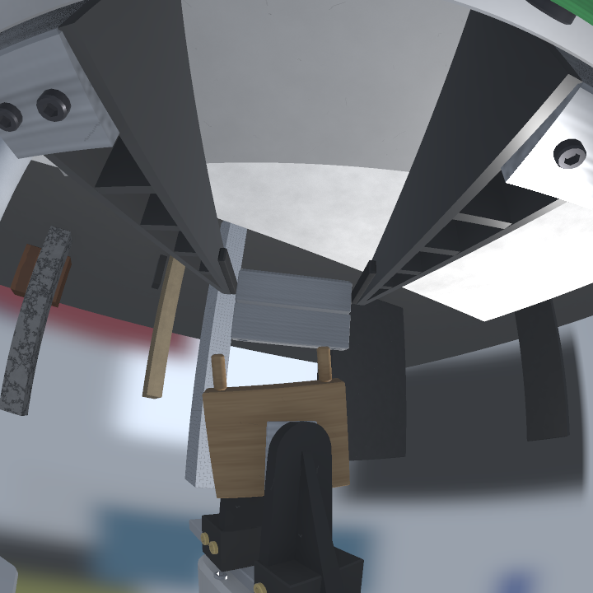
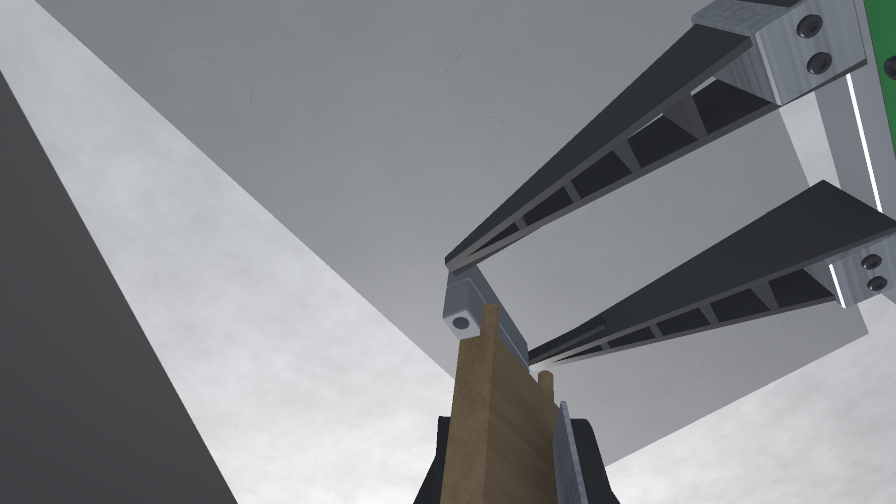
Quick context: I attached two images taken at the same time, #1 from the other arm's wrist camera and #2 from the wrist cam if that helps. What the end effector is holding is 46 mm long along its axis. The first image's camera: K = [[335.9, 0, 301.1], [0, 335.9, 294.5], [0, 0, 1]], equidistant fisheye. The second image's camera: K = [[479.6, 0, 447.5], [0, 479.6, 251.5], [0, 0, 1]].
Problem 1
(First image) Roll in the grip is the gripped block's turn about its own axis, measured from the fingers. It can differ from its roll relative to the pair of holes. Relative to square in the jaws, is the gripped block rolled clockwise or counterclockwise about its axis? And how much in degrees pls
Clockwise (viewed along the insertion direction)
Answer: Counterclockwise, 31°
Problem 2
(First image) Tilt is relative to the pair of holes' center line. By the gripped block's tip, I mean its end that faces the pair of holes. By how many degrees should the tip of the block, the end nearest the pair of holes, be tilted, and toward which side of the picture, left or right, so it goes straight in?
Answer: 9° to the right
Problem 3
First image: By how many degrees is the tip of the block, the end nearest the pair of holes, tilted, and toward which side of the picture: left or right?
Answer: 9° to the left
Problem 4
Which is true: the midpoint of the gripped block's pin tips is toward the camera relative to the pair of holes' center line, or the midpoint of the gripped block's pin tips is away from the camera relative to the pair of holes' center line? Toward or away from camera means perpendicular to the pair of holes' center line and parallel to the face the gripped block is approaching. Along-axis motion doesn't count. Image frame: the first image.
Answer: Toward
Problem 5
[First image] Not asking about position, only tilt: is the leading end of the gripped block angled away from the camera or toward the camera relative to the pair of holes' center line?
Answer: Toward
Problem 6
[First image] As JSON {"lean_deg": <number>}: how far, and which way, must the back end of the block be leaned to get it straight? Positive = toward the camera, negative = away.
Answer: {"lean_deg": 9}
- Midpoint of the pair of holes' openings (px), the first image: (289, 345)
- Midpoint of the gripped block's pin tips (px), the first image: (270, 350)
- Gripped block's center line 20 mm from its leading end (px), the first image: (275, 415)
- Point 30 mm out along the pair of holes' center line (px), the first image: (282, 433)
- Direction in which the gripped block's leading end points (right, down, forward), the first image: [-0.07, -0.99, 0.07]
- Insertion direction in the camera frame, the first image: [0.08, -0.97, 0.24]
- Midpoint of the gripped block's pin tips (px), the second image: (520, 342)
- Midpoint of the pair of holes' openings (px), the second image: (489, 362)
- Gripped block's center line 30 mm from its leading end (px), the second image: (517, 466)
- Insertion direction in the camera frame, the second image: [0.08, -0.57, 0.82]
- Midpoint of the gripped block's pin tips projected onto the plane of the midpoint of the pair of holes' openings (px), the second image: (519, 332)
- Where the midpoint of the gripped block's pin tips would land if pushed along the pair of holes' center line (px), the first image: (271, 339)
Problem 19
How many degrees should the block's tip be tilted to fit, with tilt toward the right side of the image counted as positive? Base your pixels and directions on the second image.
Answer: -3°
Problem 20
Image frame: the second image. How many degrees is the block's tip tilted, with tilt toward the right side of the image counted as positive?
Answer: 3°
